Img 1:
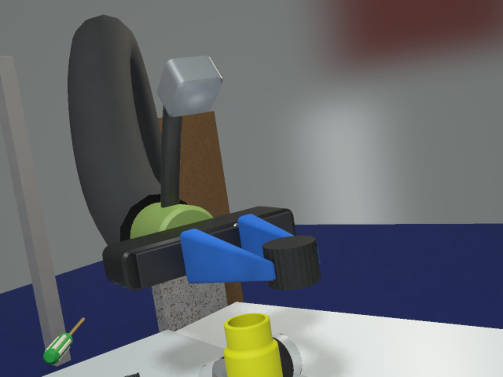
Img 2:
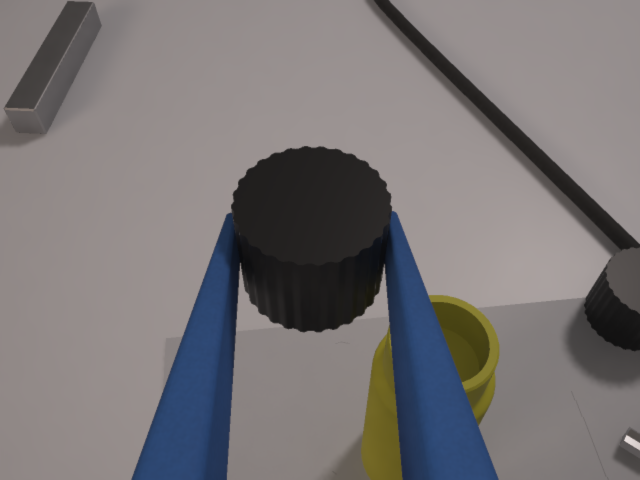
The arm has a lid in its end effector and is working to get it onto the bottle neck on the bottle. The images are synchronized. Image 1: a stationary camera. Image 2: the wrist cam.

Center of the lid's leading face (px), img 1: [294, 281]
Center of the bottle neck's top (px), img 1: [246, 320]
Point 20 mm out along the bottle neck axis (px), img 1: [241, 286]
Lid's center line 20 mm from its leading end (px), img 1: [289, 247]
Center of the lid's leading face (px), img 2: [312, 271]
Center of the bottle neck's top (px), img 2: [443, 341]
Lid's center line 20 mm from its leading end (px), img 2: [311, 212]
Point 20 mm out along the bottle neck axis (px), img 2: [457, 294]
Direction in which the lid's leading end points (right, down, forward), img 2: [0.00, 0.63, 0.78]
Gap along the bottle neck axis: 15.8 mm
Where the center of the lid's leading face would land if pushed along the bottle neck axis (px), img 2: [313, 309]
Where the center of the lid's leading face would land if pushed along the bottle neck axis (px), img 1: [298, 308]

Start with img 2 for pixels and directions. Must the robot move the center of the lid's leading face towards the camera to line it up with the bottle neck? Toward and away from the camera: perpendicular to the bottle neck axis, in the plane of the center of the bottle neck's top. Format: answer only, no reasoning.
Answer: Yes

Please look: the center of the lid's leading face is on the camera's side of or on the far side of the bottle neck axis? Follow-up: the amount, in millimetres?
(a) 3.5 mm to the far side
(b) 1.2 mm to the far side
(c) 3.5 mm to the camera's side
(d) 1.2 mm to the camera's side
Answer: a

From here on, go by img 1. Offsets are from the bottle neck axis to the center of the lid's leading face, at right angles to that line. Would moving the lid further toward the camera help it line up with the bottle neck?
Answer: Yes

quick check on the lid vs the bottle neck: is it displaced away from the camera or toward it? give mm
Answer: away from the camera, 8.5 mm

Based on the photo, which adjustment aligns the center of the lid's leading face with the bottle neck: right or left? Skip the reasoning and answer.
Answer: Left

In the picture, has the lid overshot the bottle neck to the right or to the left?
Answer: It has overshot to the right.
